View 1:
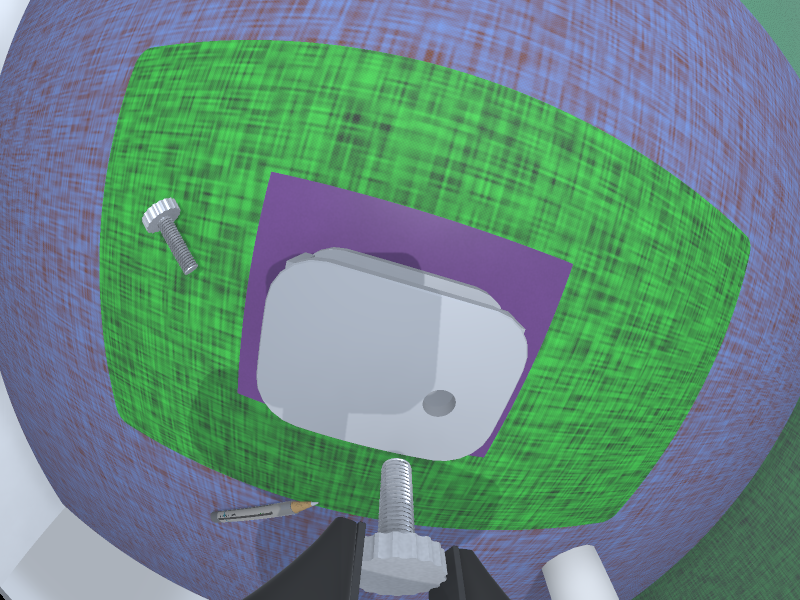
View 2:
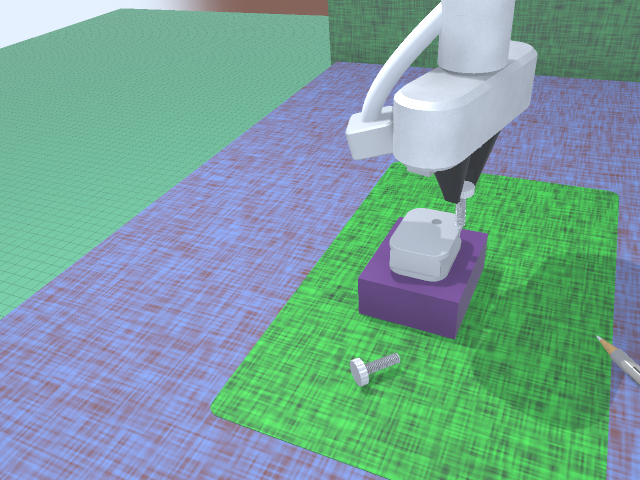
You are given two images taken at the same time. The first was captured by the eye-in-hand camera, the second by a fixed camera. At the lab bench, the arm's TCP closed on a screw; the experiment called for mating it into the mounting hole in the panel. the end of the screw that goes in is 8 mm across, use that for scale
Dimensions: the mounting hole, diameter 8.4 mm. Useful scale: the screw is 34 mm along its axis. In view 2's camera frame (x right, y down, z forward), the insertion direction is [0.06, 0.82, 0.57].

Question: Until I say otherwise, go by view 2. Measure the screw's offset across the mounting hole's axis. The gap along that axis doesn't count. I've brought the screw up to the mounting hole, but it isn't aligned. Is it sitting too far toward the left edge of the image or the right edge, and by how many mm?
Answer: The right edge, 18.3 mm
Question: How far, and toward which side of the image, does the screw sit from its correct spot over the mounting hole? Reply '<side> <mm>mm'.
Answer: right 18.3mm
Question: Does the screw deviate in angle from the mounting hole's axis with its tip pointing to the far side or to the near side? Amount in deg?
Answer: Near side, 1 deg
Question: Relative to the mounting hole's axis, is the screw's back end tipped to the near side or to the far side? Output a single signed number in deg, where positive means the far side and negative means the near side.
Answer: 1
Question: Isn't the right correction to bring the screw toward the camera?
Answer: No
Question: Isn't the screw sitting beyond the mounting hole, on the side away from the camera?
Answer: No
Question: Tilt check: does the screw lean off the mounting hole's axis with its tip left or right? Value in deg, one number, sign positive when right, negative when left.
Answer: 2
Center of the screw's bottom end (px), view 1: (396, 467)
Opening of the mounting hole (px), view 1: (439, 403)
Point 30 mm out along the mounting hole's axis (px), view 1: (454, 496)
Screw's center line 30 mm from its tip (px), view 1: (396, 563)
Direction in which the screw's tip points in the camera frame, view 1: [-0.02, -0.20, 0.98]
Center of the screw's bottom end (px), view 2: (460, 224)
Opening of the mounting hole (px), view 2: (436, 221)
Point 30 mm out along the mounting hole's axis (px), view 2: (438, 189)
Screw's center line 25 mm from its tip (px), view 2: (461, 196)
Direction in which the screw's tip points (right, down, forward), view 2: [0.10, 0.83, 0.55]
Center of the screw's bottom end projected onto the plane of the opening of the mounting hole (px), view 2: (459, 229)
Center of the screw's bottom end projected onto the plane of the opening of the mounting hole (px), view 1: (396, 454)
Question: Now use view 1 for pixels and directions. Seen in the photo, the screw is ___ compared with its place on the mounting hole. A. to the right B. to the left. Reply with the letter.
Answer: B
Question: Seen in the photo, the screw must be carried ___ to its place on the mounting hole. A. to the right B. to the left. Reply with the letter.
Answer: A
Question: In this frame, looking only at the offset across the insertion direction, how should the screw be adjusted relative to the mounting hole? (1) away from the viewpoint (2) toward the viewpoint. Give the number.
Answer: 2
